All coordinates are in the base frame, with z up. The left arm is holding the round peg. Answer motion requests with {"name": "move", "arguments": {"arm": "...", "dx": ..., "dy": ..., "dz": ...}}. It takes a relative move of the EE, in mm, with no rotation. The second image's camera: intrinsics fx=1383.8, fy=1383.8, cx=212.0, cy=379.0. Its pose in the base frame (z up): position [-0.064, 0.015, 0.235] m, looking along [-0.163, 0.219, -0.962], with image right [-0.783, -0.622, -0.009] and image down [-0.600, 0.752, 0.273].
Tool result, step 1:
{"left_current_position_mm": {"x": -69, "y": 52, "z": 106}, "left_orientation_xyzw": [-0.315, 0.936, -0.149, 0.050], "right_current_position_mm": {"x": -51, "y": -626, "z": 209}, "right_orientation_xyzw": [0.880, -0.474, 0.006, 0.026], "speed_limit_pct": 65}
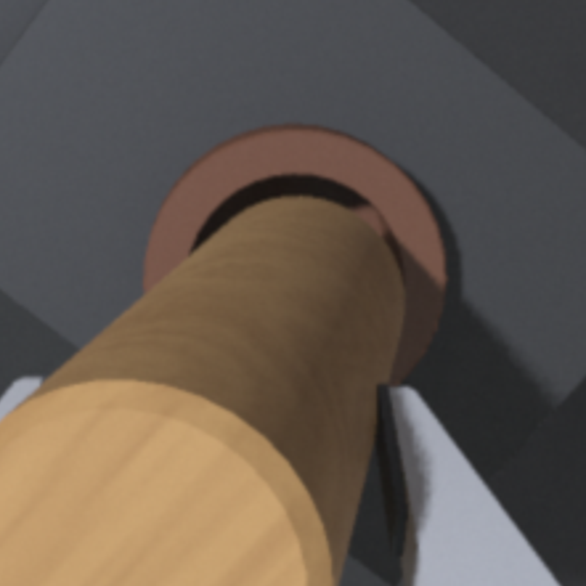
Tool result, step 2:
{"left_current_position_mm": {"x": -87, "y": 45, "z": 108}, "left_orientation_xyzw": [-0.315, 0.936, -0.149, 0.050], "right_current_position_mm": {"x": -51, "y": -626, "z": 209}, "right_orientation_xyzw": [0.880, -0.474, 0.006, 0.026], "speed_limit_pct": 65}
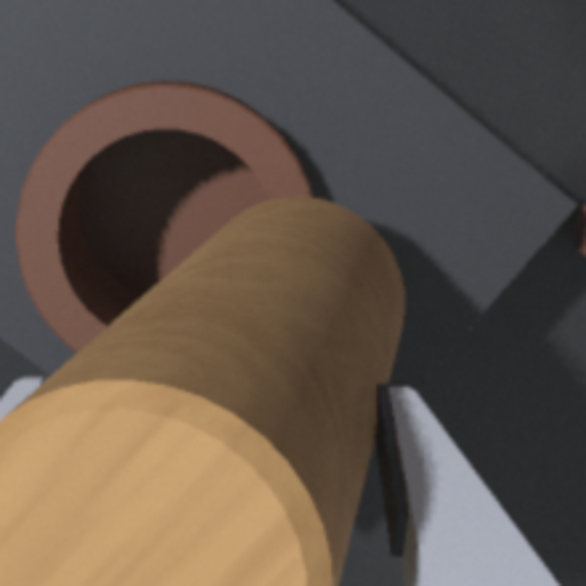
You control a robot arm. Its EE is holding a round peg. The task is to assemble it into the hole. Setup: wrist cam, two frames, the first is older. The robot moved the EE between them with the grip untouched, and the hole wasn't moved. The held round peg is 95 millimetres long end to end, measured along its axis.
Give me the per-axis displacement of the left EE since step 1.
{"x": -18, "y": -7, "z": 2}

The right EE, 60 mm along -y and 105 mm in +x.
{"name": "move", "arguments": {"arm": "right", "dx": 105, "dy": -60, "dz": 0}}
